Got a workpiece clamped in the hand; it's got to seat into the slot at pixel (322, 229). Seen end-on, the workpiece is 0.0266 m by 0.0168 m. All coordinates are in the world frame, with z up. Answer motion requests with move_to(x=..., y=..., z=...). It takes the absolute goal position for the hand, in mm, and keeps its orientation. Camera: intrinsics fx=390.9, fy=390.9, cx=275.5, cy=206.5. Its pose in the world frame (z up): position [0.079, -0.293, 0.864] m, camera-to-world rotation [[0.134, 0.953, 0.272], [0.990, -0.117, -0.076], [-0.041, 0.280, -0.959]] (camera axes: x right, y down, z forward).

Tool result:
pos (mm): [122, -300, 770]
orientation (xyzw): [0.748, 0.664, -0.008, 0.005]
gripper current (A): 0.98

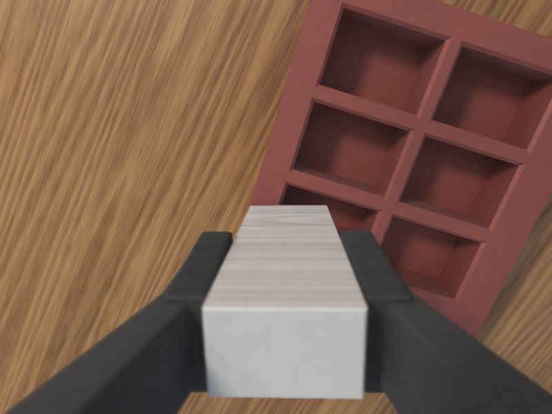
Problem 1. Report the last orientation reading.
[0.748, 0.664, -0.008, 0.005]
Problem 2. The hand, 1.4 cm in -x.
move_to(x=108, y=-300, z=770)
